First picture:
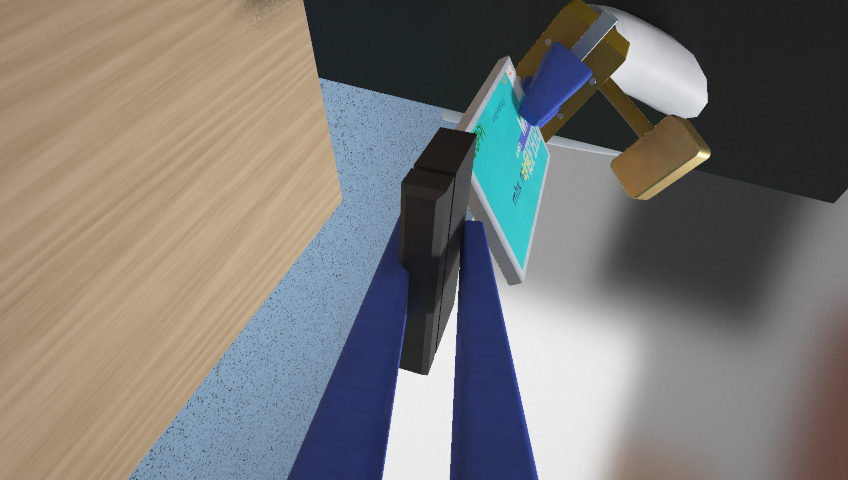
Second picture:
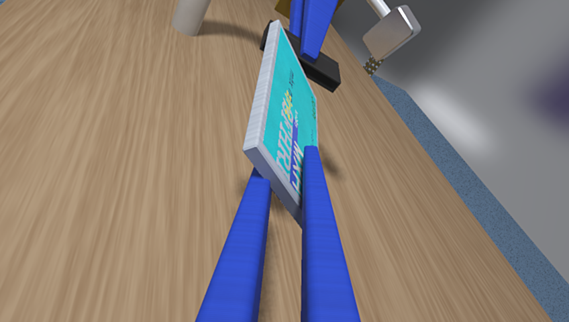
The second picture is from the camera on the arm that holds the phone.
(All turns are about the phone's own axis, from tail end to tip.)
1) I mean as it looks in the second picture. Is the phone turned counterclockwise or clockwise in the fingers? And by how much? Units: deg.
counterclockwise, 28°
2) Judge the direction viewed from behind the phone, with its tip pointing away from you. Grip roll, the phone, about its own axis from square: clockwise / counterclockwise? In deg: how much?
counterclockwise, 28°
